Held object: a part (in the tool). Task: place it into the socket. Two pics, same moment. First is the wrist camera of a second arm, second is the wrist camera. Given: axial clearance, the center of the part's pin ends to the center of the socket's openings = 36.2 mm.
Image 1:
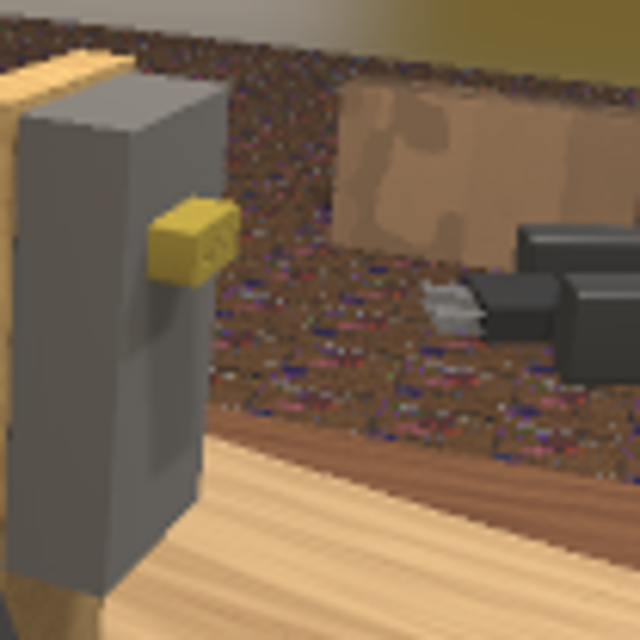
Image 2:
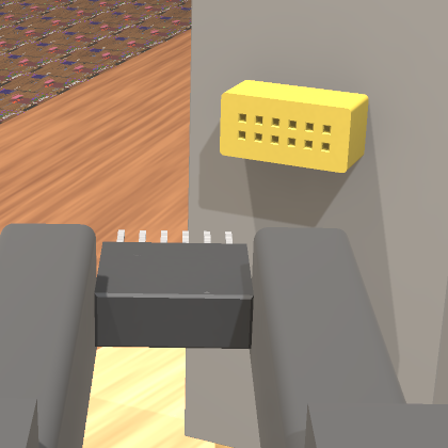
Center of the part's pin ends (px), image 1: x=429, y=308
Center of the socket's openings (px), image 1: x=217, y=245
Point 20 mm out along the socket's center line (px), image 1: x=334, y=265
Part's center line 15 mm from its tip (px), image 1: x=520, y=309
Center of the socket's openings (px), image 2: x=283, y=132
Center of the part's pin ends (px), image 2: x=174, y=243
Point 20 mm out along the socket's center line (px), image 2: x=229, y=172
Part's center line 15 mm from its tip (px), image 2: x=174, y=293
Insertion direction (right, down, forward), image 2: [0.42, -0.40, 0.82]
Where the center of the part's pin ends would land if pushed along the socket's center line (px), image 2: x=280, y=160
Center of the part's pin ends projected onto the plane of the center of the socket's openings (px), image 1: x=215, y=270

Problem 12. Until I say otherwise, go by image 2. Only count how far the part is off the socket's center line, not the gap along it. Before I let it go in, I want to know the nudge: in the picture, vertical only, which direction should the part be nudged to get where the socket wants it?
Up

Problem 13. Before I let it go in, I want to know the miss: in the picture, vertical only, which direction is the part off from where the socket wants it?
Down

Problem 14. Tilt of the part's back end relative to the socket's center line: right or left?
Right

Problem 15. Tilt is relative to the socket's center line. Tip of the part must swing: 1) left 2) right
2
